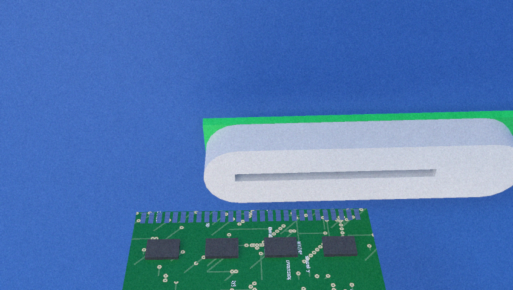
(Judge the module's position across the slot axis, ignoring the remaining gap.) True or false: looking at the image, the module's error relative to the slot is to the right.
False
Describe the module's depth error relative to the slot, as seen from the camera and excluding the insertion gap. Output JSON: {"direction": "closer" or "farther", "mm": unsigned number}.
{"direction": "closer", "mm": 13.1}
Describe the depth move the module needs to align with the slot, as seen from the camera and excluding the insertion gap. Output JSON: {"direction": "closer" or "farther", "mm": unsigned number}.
{"direction": "farther", "mm": 13.1}
